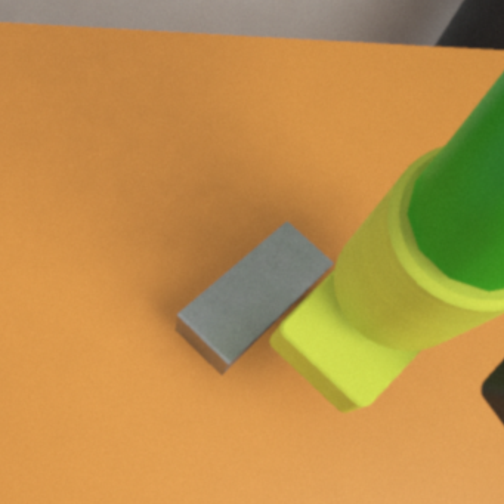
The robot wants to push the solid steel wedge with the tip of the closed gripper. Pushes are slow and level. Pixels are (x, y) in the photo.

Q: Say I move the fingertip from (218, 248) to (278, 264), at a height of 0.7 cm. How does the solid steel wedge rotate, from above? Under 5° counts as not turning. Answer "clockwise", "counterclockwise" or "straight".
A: clockwise
